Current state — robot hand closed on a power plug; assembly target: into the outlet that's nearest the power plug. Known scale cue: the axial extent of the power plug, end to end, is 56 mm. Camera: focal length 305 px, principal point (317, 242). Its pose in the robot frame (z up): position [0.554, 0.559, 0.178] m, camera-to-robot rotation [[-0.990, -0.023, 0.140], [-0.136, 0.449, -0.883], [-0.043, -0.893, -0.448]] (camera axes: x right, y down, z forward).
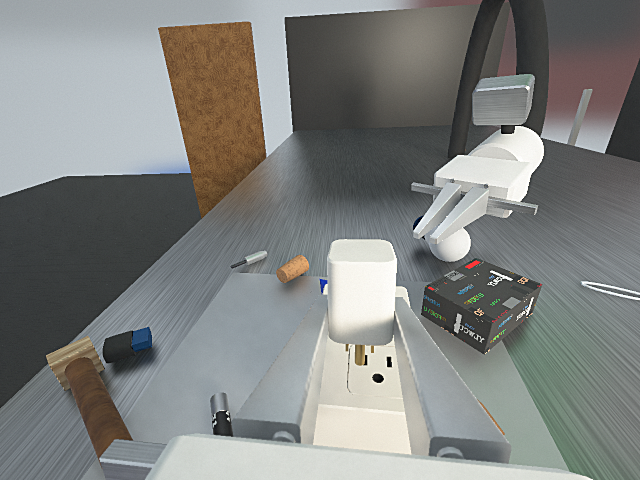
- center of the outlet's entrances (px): (377, 368)
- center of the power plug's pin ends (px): (359, 355)
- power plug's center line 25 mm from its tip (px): (360, 310)
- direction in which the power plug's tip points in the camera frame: [0.03, 0.95, 0.30]
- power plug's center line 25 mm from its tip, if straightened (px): (360, 316)
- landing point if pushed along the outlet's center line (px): (359, 372)

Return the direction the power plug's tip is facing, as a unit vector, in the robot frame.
[-0.01, 0.16, -0.99]

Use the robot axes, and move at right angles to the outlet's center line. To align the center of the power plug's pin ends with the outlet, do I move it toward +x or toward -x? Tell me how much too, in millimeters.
9.5 mm -x

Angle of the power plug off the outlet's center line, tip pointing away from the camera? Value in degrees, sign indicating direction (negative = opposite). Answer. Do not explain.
-9.3

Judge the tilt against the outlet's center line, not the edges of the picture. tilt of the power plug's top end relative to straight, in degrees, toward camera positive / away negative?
-9.3°

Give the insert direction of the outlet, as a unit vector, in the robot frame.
[0.00, 0.00, -1.00]

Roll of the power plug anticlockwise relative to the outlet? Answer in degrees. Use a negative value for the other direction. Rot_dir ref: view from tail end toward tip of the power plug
0.8

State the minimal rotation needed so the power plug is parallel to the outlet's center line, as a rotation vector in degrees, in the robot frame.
[-9, 0, 0]

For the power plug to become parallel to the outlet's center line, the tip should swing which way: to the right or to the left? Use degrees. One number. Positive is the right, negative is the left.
-0.9

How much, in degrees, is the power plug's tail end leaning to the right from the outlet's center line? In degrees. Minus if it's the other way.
-0.9

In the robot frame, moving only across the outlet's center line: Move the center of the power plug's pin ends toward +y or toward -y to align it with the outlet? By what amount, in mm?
3.2 mm -y

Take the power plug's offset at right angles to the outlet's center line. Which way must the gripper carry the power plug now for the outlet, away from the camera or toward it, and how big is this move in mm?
Away from the camera, 3.7 mm.

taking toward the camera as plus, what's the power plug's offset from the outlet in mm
+3.7 mm
